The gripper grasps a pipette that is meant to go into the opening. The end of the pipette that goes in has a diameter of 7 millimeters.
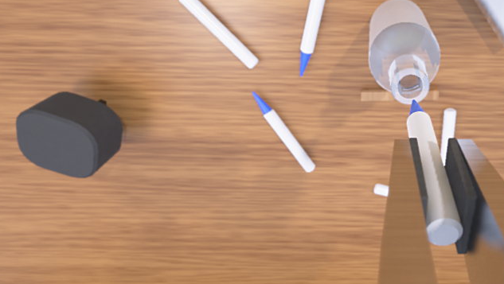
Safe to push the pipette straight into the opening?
Yes. It's lined up and straight, so slide it straight in.
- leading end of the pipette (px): (413,101)
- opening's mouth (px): (410,86)
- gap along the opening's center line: 16.4 mm
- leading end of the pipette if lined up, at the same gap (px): (413,103)
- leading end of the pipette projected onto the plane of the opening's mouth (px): (410,85)
